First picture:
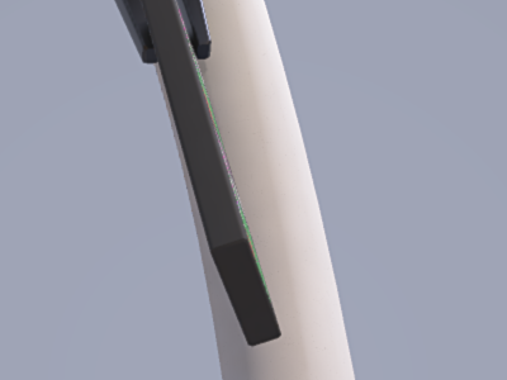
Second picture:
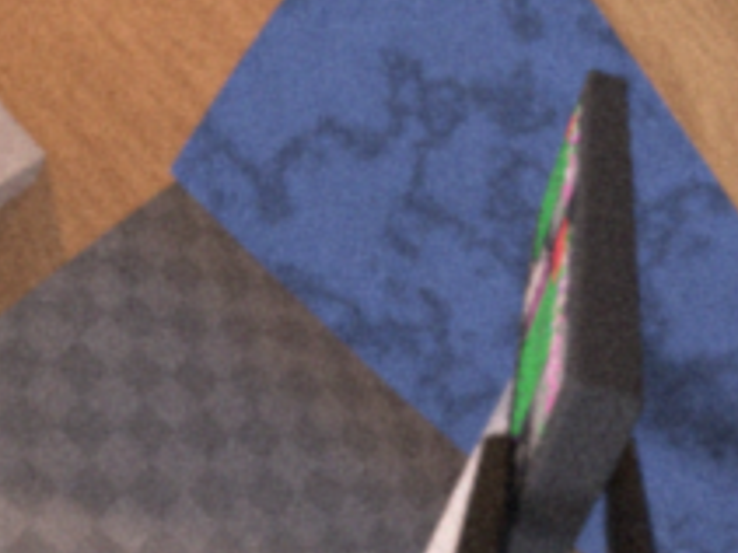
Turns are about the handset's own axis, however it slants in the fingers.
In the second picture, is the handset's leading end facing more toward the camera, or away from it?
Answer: away
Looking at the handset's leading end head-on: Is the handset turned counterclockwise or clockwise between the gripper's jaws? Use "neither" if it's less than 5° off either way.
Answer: counterclockwise
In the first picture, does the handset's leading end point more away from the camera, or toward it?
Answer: toward
